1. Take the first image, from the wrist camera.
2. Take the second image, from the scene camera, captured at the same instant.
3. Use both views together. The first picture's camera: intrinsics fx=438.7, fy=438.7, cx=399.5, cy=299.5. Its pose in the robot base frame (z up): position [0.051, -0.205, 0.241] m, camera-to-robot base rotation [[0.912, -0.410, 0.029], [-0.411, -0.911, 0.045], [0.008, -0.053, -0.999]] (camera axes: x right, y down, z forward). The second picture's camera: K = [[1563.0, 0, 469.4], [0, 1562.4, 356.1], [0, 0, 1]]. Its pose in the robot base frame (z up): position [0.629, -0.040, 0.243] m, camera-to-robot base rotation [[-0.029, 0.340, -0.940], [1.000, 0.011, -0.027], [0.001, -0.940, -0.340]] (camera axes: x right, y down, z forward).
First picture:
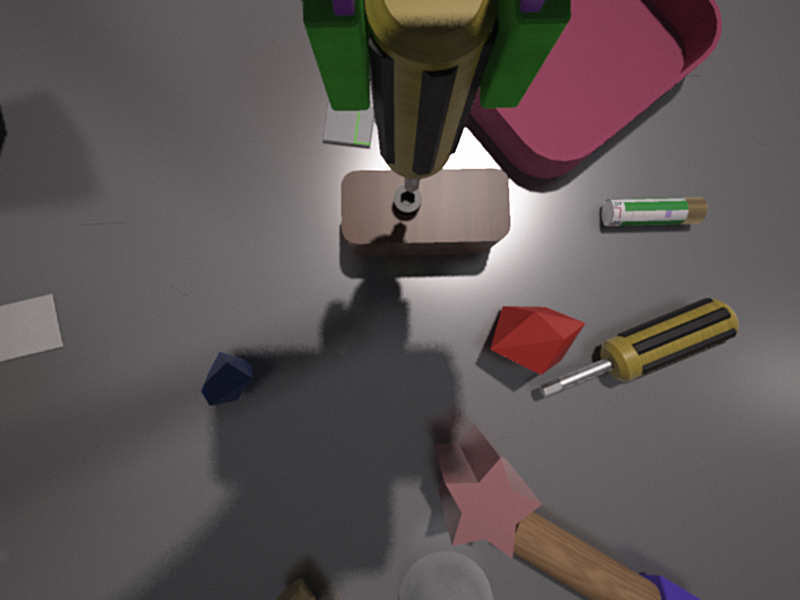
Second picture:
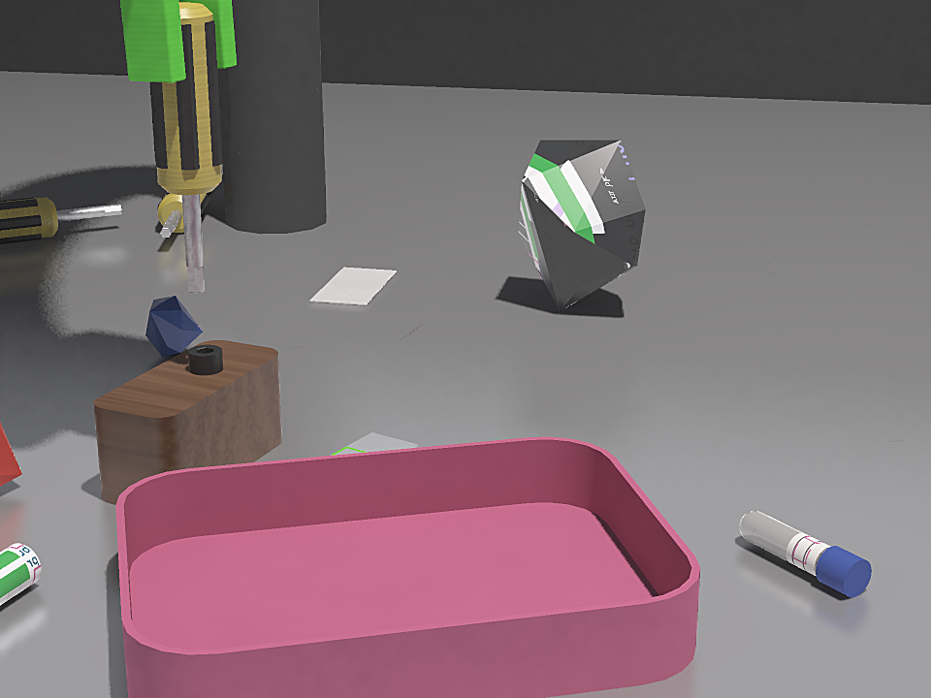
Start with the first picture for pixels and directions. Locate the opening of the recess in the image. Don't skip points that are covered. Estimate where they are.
(407, 198)

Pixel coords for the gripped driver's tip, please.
(411, 185)

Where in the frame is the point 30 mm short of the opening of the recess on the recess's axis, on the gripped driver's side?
(409, 175)

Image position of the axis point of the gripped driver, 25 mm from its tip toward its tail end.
(413, 162)

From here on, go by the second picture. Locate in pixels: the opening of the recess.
(205, 350)

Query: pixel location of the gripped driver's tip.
(196, 291)

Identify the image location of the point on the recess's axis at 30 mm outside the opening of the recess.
(200, 273)

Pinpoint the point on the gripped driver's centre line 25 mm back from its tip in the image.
(192, 225)

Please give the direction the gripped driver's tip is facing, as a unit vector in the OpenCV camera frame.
[0.00, 0.94, 0.34]

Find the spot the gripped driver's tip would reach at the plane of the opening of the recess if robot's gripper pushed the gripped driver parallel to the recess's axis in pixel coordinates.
(200, 350)

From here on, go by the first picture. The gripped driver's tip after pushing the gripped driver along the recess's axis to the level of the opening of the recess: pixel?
(409, 201)

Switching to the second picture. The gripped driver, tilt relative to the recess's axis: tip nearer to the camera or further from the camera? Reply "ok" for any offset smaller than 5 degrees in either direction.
ok
